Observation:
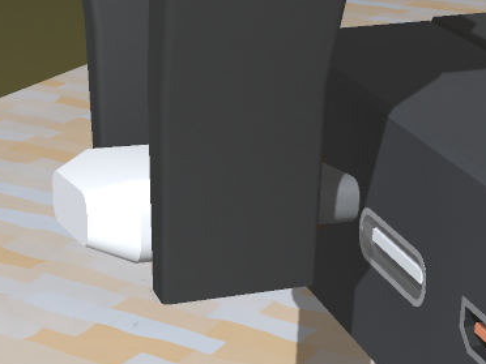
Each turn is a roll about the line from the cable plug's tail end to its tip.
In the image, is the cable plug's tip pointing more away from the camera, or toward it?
away
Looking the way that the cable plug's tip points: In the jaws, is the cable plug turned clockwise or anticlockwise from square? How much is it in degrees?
6.3° anticlockwise
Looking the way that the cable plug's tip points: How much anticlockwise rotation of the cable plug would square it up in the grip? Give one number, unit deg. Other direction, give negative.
-6.3
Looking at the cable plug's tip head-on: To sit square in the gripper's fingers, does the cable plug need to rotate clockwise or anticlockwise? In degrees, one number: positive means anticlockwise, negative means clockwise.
+6.3
